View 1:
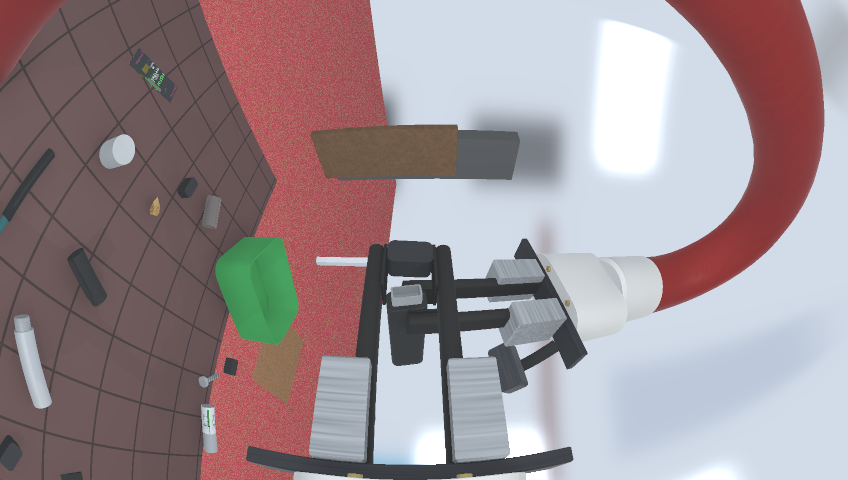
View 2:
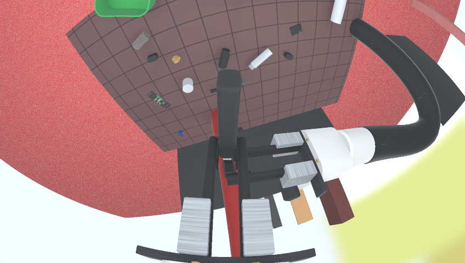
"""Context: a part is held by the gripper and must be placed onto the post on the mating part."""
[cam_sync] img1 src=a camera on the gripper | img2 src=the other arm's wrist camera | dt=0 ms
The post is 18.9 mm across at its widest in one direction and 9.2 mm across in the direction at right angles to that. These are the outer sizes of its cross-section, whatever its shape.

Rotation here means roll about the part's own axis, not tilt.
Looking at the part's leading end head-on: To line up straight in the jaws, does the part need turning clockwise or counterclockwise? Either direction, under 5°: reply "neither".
neither
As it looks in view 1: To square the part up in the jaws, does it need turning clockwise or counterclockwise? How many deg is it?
0°
